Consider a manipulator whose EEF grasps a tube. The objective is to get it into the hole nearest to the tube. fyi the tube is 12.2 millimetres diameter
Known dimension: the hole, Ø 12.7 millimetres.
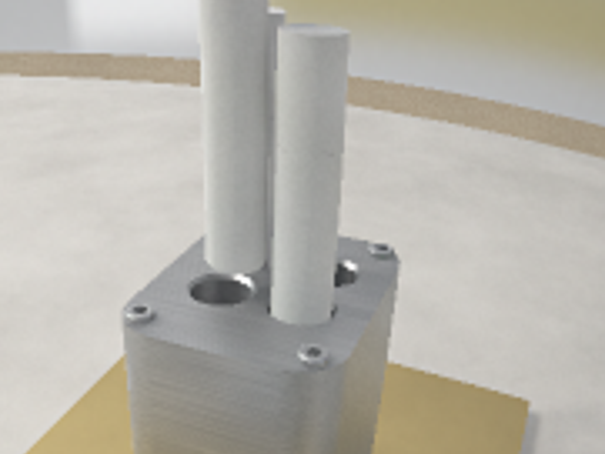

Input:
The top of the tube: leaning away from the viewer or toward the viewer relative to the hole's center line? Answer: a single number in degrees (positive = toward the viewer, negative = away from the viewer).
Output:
-1
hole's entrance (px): (221, 288)
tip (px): (236, 262)
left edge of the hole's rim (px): (190, 288)
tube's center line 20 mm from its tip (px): (235, 168)
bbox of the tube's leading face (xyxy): [209, 250, 263, 274]
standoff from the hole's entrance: 6.4 mm
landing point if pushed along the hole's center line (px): (235, 290)
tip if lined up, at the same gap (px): (221, 261)
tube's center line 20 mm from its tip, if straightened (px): (236, 169)
